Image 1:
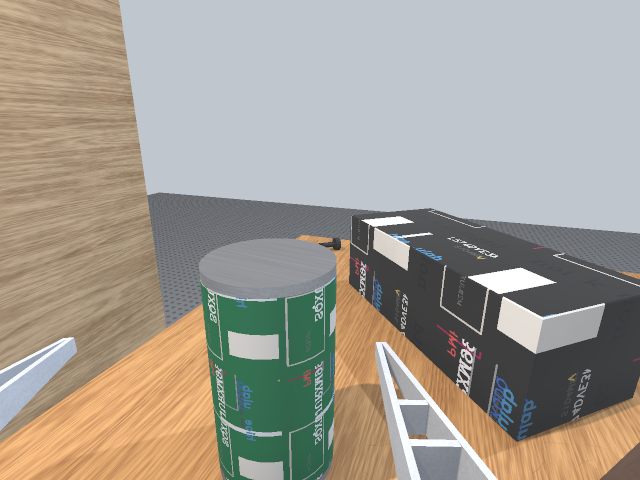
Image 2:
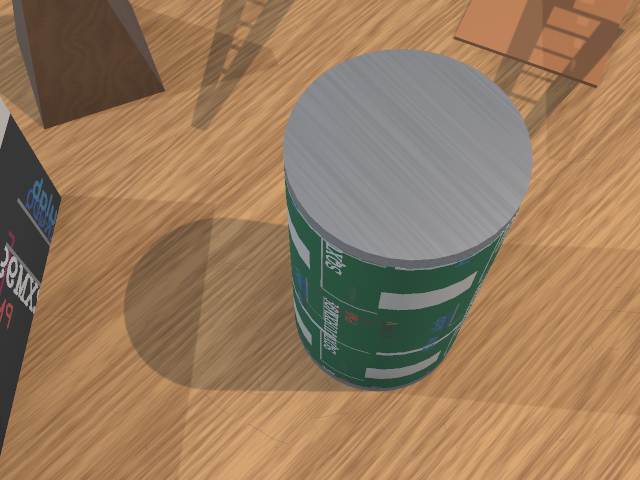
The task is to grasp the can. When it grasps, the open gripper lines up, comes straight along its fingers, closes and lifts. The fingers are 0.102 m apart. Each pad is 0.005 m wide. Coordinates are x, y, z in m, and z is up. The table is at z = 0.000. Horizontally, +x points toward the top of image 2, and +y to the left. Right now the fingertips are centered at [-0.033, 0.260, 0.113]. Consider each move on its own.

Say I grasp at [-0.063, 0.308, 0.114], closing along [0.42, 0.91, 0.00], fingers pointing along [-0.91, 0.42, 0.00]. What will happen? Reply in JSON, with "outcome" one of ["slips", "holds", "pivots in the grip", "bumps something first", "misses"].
{"outcome": "bumps something first"}

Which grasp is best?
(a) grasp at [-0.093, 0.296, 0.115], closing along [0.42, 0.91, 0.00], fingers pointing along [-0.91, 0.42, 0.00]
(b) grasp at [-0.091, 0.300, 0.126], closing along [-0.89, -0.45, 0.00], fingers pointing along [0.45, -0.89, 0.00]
(a)

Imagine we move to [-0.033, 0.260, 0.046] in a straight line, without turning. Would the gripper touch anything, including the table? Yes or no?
No

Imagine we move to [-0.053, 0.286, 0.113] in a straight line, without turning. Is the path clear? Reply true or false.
true
